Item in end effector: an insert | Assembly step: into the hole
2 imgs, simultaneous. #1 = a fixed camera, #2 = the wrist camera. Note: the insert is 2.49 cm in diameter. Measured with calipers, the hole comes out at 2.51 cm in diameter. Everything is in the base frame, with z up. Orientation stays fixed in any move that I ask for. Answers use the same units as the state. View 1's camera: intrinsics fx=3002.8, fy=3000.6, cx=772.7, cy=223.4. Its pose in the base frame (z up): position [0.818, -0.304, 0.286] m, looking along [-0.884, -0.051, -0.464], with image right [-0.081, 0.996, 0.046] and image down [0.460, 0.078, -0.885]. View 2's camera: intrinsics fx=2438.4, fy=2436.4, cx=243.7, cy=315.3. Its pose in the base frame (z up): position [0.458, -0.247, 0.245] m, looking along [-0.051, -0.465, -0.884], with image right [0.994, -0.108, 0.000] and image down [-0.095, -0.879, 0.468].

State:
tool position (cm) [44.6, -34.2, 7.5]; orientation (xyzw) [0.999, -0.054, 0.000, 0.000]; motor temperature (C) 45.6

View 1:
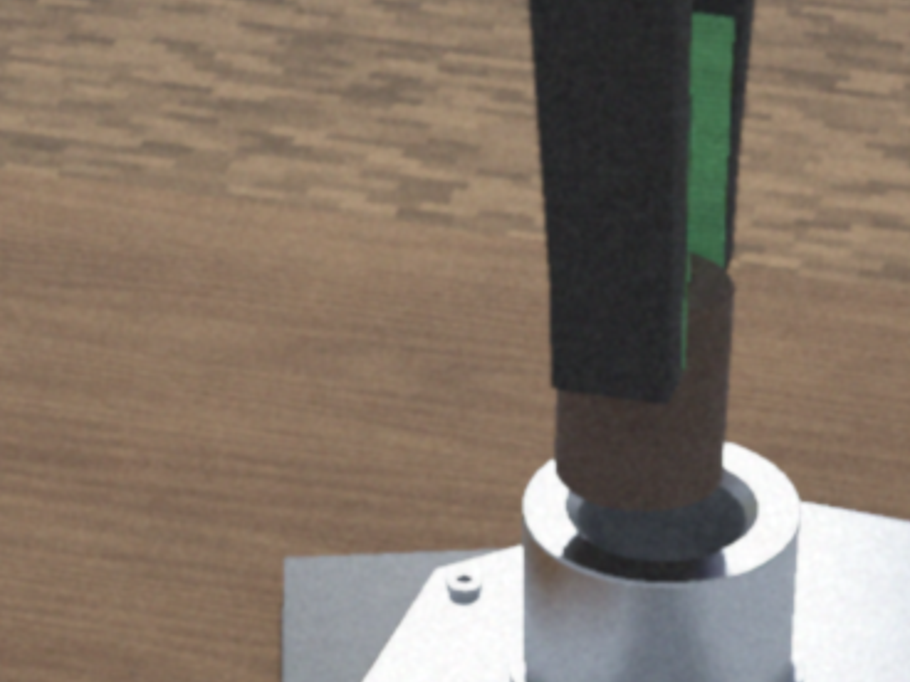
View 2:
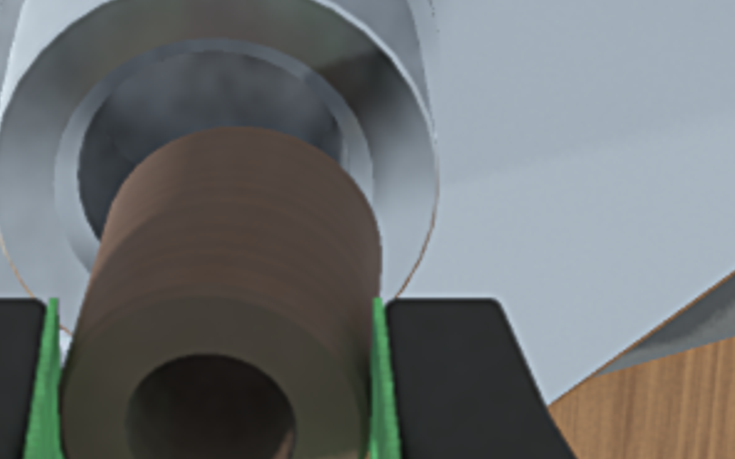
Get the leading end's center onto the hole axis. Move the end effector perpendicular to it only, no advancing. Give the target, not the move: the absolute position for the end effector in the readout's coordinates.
[44.4, -33.9, 7.5]
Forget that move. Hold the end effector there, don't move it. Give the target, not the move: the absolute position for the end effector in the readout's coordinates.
[44.6, -34.2, 7.5]
